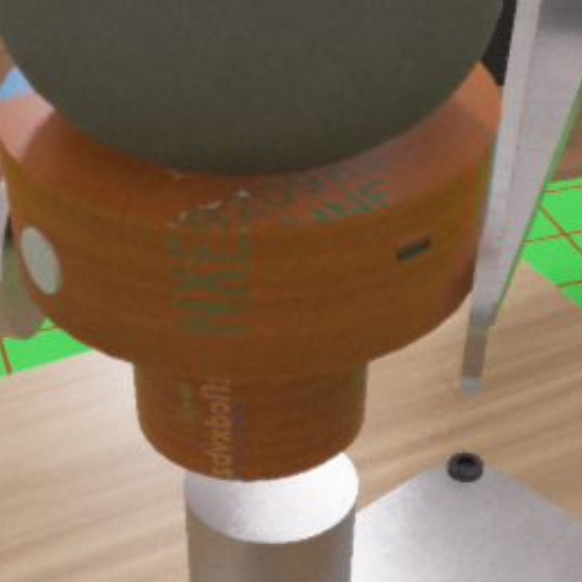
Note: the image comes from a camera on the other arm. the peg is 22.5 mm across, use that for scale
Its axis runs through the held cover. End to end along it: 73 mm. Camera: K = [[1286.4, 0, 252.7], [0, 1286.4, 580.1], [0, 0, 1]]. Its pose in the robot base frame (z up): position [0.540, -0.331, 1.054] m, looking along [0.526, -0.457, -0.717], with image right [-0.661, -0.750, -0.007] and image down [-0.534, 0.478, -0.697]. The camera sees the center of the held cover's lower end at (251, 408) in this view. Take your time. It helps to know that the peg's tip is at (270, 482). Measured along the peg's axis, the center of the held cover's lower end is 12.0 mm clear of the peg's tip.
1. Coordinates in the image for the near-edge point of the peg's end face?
(271, 542)
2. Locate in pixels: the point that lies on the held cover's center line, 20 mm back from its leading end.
(249, 266)
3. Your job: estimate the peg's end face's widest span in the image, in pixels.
173 px
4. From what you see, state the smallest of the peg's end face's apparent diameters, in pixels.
115 px
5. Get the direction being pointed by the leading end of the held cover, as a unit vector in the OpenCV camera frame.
[0.01, 0.70, 0.72]
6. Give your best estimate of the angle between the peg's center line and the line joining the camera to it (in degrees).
49°
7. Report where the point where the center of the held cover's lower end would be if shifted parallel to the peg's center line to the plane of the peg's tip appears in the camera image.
(251, 481)
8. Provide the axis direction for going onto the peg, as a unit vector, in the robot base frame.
[0.00, 0.00, -1.00]
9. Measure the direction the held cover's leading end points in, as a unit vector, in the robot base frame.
[0.00, 0.00, -1.00]
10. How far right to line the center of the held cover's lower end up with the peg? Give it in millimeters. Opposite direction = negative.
2.4
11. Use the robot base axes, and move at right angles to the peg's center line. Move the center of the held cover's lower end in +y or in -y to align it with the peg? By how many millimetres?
-y, 1.7 mm
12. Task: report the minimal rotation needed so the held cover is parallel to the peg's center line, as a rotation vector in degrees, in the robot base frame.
[0, 0, 0]
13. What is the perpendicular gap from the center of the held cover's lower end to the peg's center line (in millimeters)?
2.4 mm
